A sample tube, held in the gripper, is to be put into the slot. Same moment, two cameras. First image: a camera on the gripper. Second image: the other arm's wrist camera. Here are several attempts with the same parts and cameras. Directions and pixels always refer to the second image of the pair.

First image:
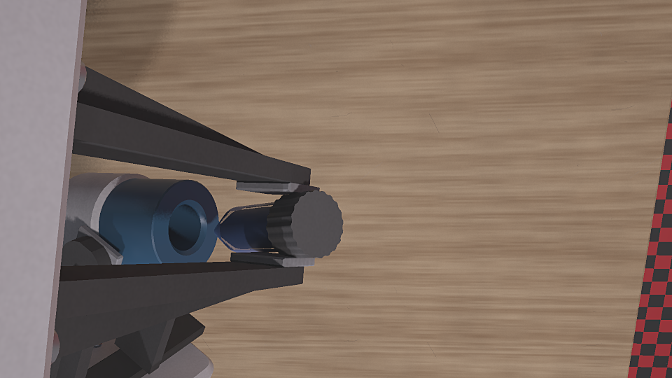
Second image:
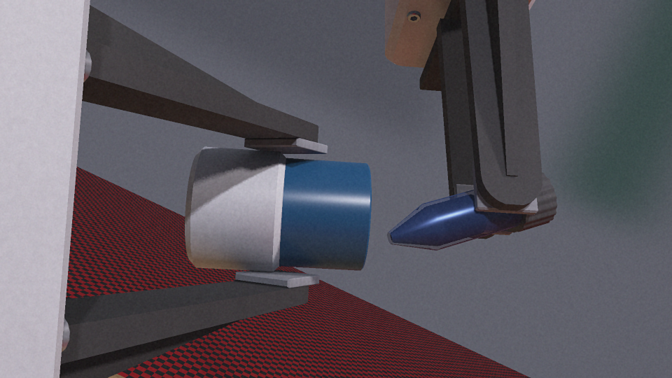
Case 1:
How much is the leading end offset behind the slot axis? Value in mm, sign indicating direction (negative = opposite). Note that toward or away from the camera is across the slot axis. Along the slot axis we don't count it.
-2.3
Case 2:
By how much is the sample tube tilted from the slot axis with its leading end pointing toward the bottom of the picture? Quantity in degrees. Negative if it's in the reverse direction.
+18
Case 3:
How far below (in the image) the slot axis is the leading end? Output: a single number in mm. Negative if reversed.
+5.4
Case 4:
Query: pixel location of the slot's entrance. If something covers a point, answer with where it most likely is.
[364, 216]
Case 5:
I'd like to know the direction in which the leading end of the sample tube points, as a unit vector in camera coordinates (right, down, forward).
[-0.93, 0.24, -0.28]

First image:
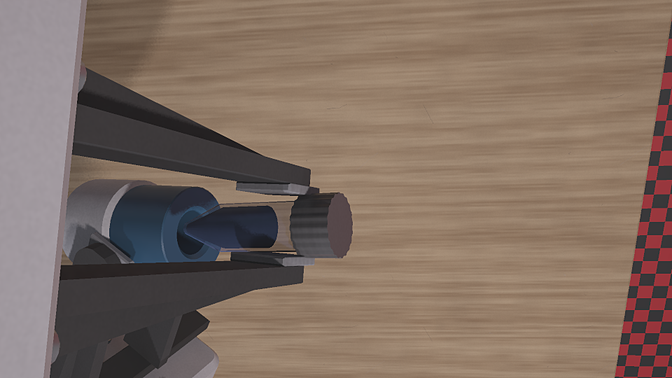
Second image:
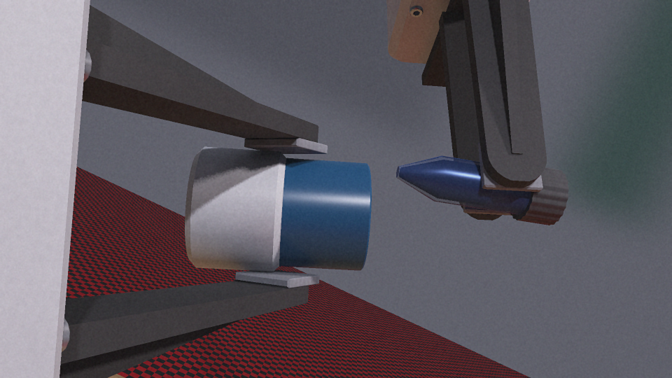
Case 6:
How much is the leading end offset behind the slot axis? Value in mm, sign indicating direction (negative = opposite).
+7.4
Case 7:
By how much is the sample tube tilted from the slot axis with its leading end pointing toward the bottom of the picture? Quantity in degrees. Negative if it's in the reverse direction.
-5
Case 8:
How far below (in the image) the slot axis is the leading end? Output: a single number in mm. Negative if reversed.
-13.0
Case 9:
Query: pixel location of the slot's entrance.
[364, 216]
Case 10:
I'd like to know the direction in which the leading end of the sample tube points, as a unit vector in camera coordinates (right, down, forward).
[-0.98, -0.16, -0.11]

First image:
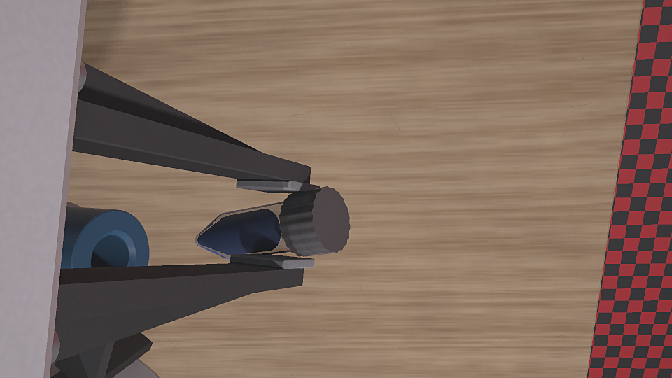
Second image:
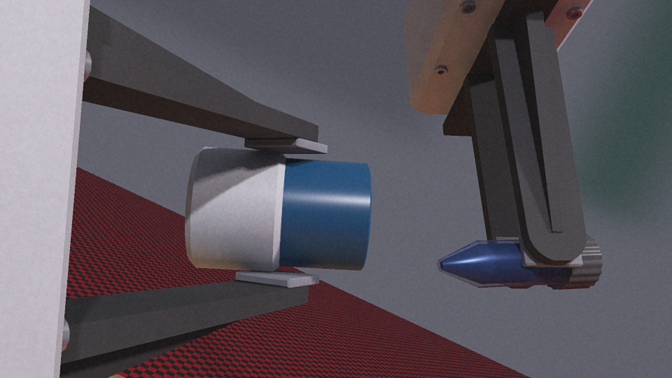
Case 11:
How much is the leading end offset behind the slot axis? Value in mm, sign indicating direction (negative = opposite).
+3.2
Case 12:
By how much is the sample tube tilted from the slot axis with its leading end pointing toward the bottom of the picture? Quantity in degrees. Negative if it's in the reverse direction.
+4
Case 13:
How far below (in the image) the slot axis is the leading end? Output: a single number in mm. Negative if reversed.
+12.0
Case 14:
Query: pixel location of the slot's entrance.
[364, 216]
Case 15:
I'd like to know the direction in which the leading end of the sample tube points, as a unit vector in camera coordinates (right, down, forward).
[-0.96, -0.01, -0.29]

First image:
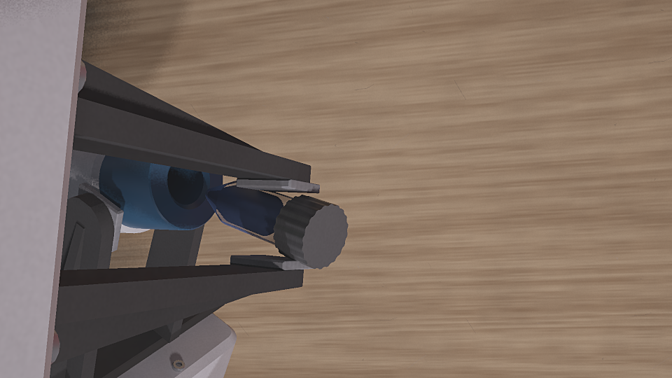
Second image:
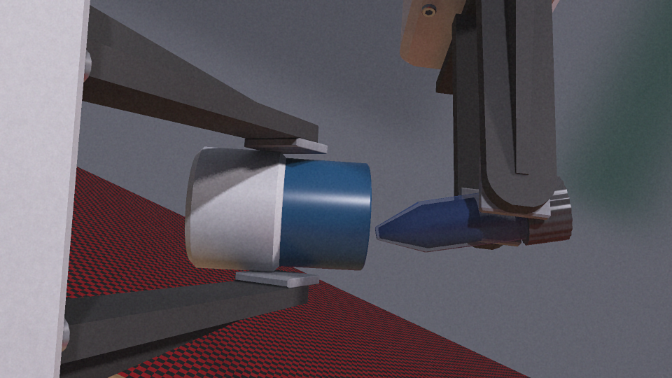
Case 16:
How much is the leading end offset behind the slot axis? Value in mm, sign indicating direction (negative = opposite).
-5.2
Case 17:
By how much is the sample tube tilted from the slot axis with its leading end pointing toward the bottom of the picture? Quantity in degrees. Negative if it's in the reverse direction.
+11
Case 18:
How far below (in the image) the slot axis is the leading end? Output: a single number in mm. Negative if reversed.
+4.2
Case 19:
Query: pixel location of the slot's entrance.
[364, 216]
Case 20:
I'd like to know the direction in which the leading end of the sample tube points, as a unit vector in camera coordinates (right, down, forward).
[-0.98, 0.15, 0.10]

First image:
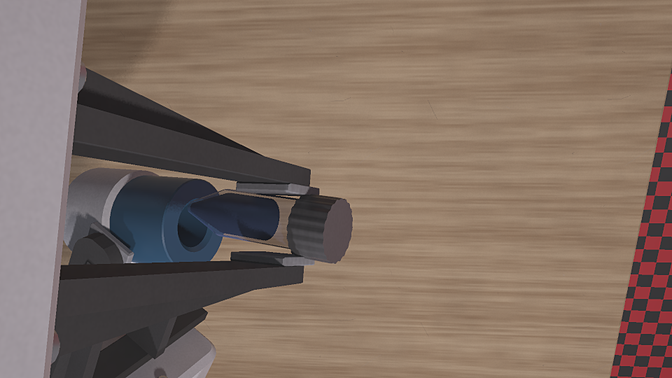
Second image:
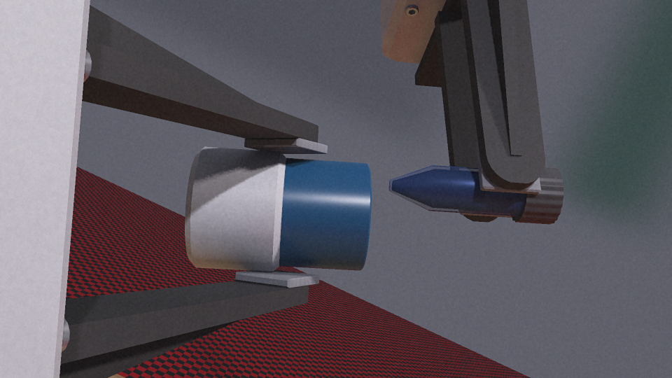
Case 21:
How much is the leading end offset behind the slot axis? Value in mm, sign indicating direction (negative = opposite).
+10.0
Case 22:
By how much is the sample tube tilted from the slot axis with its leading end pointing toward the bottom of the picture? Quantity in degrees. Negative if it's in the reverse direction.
0
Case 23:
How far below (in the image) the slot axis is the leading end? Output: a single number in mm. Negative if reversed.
-9.2
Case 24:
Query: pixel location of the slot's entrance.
[364, 216]
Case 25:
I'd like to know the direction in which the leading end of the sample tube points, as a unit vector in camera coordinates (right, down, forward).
[-1.00, -0.06, -0.01]
